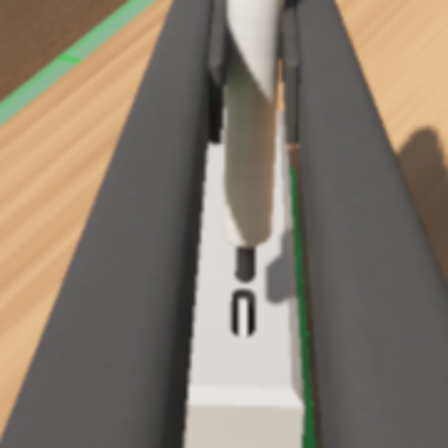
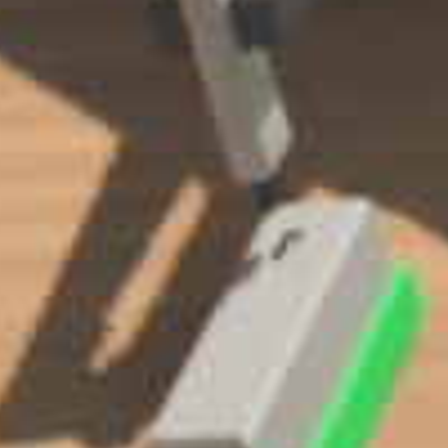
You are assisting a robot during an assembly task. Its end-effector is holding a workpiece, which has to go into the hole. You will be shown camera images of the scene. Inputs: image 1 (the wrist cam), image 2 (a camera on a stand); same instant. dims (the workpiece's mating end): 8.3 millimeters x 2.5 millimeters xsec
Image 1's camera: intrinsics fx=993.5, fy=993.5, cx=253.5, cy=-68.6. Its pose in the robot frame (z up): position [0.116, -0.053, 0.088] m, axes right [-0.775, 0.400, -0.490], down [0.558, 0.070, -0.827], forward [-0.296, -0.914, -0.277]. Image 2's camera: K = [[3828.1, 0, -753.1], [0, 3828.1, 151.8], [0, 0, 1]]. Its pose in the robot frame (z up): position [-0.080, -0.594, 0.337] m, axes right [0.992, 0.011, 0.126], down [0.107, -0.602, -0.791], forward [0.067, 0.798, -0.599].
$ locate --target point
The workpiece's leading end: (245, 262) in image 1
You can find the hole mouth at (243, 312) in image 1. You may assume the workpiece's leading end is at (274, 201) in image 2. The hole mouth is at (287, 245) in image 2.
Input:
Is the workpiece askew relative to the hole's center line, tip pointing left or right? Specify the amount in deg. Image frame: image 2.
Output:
0.0°

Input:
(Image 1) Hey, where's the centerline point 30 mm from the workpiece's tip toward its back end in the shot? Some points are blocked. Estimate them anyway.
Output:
(253, 34)

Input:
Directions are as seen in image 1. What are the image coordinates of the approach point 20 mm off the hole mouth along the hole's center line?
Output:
(248, 169)

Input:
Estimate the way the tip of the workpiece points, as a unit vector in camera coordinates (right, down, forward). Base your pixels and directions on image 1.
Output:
[-0.03, 0.95, 0.32]

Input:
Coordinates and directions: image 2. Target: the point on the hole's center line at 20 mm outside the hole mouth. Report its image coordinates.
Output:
(252, 124)

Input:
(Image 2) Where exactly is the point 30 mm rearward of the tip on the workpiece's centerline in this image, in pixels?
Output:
(220, 16)

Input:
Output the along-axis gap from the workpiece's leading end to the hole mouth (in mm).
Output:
7.2 mm

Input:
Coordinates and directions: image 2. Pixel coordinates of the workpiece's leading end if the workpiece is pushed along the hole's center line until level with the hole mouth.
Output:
(287, 245)

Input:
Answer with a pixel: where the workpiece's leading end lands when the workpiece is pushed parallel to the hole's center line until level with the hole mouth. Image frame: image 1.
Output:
(243, 312)
